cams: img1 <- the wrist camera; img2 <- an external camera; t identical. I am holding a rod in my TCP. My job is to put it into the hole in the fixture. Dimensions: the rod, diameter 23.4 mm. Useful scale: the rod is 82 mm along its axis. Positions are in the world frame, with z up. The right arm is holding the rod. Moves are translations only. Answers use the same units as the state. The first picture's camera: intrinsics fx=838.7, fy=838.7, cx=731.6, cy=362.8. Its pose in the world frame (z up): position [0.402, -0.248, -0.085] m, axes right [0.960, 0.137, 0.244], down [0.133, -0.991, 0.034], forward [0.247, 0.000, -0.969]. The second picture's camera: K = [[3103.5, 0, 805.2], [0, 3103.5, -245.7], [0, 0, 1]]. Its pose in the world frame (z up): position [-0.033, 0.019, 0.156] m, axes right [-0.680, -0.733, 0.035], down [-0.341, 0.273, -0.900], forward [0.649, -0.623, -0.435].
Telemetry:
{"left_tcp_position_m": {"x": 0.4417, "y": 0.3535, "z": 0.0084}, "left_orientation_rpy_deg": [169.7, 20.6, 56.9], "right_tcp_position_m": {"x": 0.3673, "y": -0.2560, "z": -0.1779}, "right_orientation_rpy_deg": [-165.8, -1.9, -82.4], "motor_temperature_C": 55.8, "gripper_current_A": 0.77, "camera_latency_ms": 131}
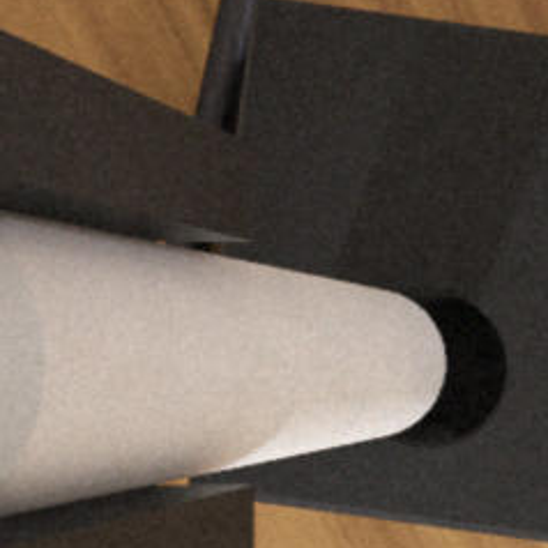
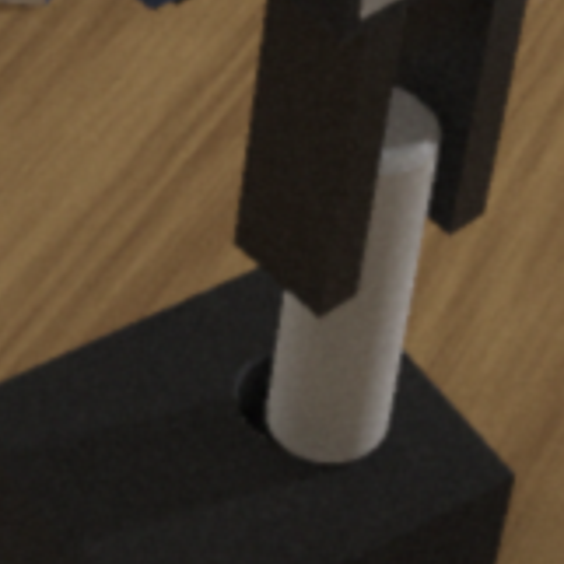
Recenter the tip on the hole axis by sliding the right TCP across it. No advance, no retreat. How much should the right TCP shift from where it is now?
{"x": 0.0082, "y": 0.0004, "z": 0.0021}
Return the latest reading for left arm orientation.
[169.7, 20.6, 56.9]
